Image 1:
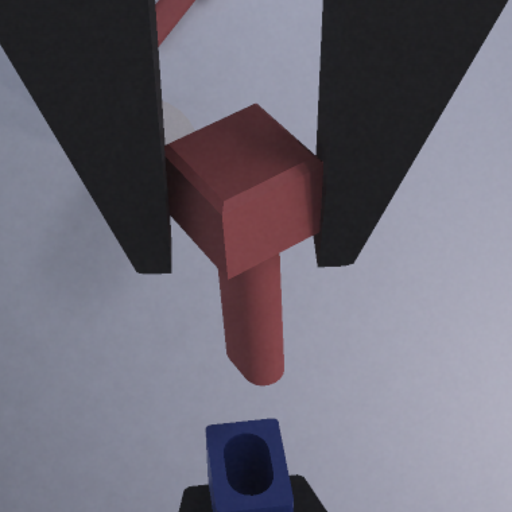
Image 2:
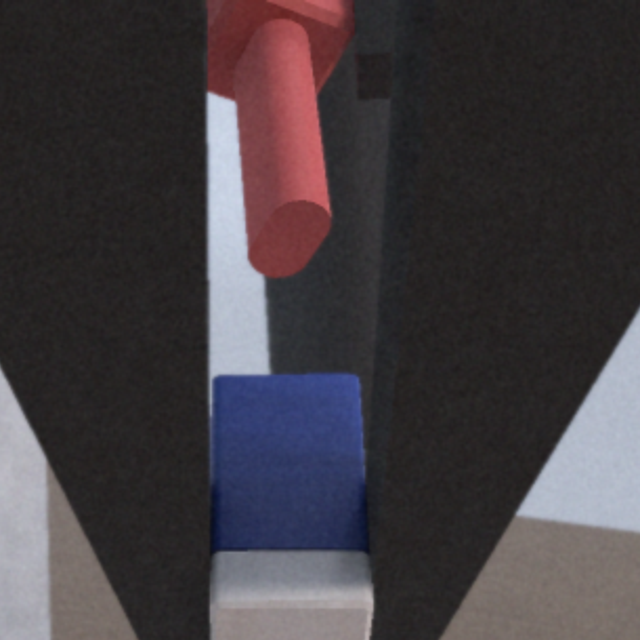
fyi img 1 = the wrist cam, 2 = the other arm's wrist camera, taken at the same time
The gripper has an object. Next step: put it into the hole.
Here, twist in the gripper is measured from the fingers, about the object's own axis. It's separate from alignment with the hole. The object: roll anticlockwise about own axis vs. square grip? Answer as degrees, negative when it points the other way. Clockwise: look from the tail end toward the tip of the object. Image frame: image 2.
30
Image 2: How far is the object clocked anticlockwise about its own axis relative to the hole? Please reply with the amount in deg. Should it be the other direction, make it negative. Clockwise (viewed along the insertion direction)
26
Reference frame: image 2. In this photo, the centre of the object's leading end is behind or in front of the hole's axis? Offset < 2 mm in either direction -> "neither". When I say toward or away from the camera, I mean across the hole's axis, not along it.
neither
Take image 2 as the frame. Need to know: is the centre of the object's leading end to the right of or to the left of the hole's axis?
right
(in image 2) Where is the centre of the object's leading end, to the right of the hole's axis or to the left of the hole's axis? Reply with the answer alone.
right
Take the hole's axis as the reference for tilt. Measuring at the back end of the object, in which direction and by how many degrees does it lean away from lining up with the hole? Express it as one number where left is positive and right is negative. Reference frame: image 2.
+3°
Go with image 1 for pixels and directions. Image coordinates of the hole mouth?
(248, 463)
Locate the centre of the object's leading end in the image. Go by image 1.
(255, 359)
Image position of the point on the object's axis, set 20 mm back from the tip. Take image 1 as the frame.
(248, 270)
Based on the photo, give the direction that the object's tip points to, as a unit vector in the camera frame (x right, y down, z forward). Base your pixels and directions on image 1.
[0.10, 0.70, 0.71]
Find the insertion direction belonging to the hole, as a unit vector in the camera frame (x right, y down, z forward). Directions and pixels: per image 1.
[0.05, 0.71, 0.71]
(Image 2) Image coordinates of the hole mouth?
(282, 438)
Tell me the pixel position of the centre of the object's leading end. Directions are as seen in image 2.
(289, 239)
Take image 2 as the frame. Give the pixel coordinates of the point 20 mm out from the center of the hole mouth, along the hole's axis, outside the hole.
(278, 280)
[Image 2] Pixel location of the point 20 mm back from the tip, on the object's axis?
(275, 109)
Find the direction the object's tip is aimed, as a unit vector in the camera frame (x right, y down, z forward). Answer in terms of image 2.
[0.04, 0.81, -0.58]
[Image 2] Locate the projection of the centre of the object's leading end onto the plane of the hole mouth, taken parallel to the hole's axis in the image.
(295, 446)
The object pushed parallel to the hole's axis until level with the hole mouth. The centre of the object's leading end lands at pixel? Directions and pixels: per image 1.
(254, 457)
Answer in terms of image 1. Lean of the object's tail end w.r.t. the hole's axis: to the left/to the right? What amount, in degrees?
3 degrees left
